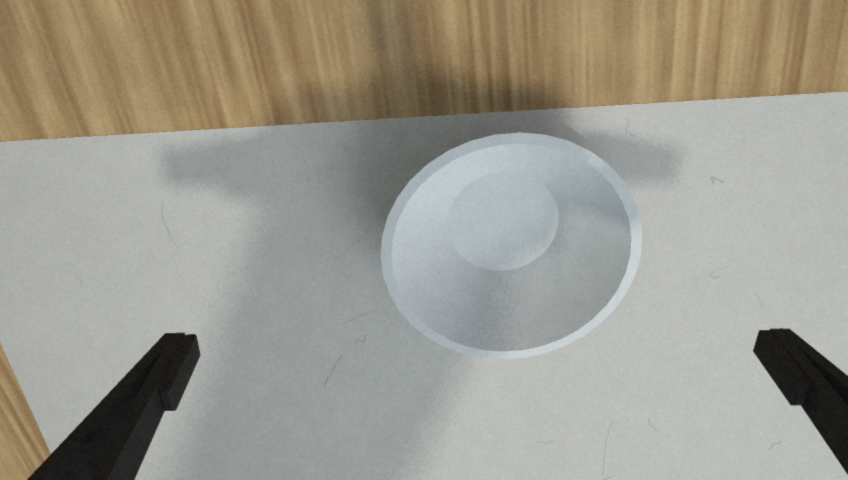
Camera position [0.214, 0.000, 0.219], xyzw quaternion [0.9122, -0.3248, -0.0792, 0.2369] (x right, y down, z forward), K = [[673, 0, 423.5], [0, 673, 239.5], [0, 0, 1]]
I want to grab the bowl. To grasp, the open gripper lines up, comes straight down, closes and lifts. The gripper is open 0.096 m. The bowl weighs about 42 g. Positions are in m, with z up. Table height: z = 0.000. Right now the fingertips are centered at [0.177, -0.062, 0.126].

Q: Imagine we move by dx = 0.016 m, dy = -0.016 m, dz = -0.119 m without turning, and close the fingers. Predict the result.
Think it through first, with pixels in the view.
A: Open fingertips: [371, 124] and [663, 123]
Their height above the table: 0.007 m
Way in: clear.
The fingers overlap it by 0.021 m from their tips.
They meet a corner or a slope.
That's too steep for friction to hold.
Answer: It slips out as the fingers close.
